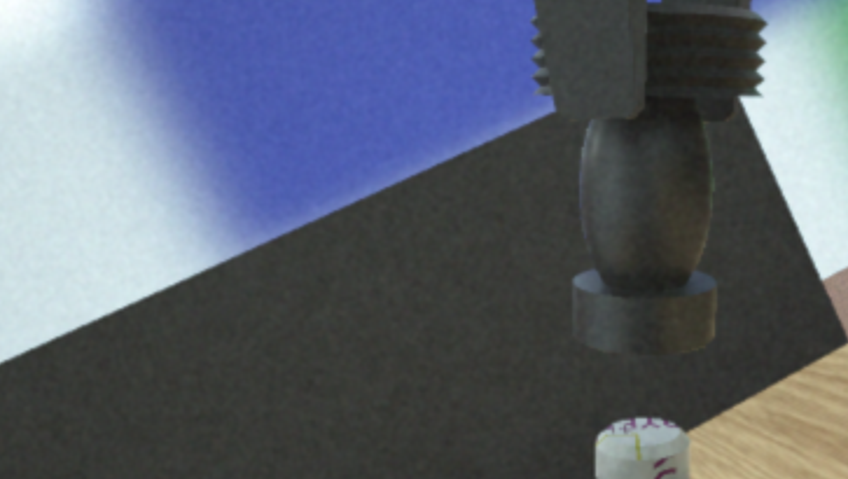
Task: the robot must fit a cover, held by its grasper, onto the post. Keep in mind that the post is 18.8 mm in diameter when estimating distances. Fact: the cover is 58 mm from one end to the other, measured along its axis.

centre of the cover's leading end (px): (643, 333)
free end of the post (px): (642, 431)
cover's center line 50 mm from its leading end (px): (648, 61)
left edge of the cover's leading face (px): (573, 332)
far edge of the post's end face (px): (642, 418)
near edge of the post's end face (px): (642, 445)
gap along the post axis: 1.99 cm
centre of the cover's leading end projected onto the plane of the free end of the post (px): (645, 432)
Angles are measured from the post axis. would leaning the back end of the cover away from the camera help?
yes
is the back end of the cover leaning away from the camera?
no
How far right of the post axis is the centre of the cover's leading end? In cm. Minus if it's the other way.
+0.06
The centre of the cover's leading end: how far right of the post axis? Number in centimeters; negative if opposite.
+0.06
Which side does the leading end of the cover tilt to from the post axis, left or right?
left
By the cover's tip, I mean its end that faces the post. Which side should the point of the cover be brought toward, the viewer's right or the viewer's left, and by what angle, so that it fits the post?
The viewer's right, 2°
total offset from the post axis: 0.07 cm
